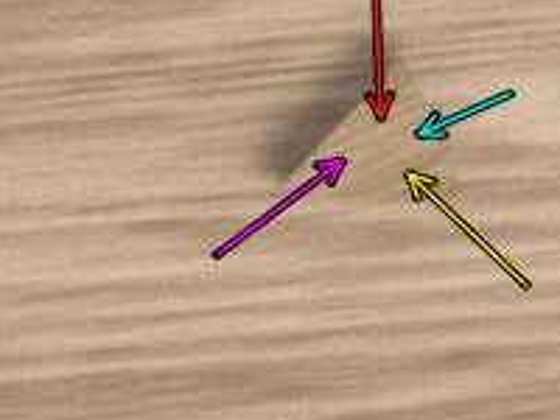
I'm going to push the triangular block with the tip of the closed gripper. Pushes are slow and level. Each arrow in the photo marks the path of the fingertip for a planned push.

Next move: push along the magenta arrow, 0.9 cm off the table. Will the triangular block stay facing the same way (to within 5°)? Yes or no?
No
